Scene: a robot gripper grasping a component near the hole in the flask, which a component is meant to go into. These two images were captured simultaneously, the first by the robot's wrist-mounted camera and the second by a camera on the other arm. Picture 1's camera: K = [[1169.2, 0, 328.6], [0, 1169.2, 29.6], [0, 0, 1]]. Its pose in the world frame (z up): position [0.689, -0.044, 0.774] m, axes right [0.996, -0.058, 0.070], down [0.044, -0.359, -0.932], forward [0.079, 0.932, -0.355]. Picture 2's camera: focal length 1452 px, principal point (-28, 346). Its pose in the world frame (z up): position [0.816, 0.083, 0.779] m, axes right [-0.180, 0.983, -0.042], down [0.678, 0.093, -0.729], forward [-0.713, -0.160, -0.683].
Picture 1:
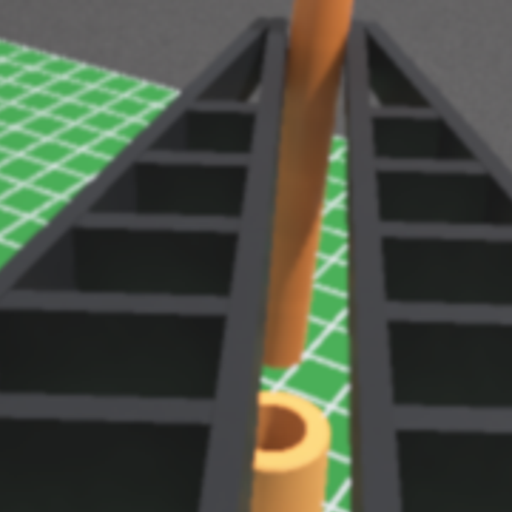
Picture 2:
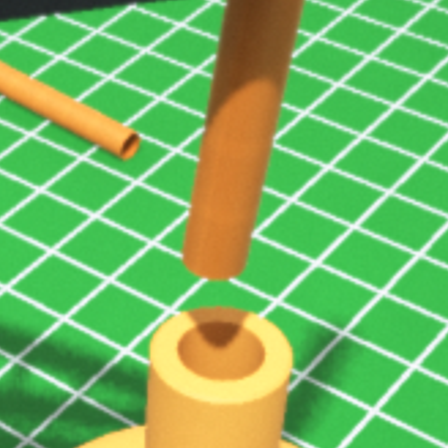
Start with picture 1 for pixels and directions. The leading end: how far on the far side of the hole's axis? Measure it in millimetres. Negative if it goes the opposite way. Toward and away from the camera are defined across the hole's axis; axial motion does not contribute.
-2
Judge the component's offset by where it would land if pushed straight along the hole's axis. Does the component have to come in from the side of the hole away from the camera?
No
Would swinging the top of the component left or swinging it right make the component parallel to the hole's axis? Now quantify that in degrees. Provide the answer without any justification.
Left, 3°
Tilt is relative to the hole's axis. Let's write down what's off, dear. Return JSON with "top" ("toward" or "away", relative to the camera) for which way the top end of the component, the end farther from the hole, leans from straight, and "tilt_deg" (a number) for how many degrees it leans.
{"top": "away", "tilt_deg": 4}
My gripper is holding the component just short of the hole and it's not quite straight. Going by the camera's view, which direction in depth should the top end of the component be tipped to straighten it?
Toward the camera
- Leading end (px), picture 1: (276, 353)
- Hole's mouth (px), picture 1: (271, 427)
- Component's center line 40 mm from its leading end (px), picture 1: (314, 63)
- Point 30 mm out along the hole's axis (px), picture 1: (284, 235)
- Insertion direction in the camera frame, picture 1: [-0.07, 0.93, 0.35]
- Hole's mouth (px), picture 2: (221, 350)
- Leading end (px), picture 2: (214, 257)
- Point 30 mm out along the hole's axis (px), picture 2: (244, 126)
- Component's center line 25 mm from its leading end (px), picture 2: (252, 62)
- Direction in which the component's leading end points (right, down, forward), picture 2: [-0.02, 0.68, 0.74]
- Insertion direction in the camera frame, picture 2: [0.04, 0.73, 0.68]
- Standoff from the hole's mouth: 13 mm
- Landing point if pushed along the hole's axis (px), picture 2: (205, 349)
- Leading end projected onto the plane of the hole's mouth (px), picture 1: (271, 436)
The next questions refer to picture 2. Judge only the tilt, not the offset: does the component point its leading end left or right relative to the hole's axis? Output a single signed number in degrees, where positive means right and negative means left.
-4
